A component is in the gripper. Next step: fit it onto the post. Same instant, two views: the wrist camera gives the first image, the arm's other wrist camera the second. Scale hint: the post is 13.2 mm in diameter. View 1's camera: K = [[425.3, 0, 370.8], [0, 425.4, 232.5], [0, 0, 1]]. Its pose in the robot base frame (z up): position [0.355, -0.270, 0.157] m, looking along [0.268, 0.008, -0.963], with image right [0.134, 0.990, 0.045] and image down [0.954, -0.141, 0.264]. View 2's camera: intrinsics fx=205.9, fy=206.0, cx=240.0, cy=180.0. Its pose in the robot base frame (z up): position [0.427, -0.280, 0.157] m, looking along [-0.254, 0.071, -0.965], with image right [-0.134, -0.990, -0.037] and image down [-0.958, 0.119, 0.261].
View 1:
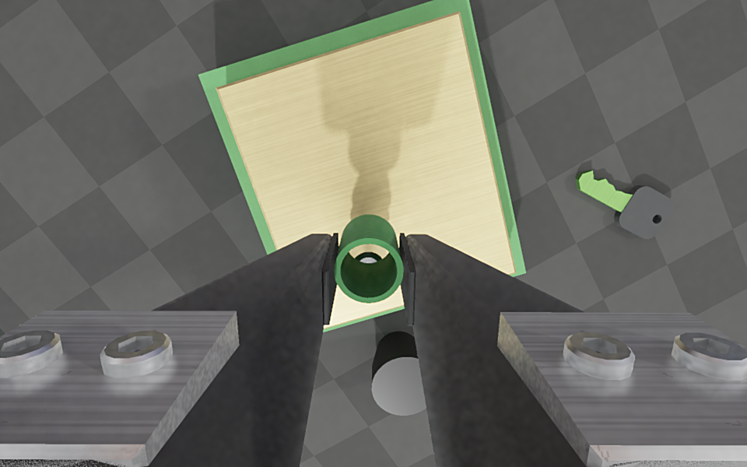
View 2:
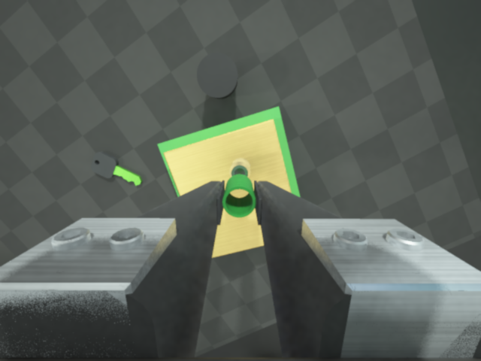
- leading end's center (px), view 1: [368, 241]
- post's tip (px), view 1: [368, 267]
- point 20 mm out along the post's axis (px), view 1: [371, 294]
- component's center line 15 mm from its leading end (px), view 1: [368, 257]
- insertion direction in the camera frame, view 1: [-0.05, -0.26, 0.96]
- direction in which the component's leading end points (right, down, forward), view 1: [0.00, -0.26, 0.96]
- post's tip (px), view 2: [239, 173]
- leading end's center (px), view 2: [239, 187]
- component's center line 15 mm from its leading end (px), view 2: [239, 195]
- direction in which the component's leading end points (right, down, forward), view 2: [0.00, -0.26, 0.96]
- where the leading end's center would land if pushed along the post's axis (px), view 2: [239, 186]
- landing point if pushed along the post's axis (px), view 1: [368, 240]
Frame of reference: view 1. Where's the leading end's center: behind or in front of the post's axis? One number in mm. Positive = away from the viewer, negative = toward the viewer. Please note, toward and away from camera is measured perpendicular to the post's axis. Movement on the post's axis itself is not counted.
-8.4
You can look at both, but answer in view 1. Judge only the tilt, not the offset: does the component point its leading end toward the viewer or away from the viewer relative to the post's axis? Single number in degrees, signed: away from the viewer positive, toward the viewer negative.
0
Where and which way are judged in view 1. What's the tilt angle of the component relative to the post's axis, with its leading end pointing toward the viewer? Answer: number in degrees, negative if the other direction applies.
0
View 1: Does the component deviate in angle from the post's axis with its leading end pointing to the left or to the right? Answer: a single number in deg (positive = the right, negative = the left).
2
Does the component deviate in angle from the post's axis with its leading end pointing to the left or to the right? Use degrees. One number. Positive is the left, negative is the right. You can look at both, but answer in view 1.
-2
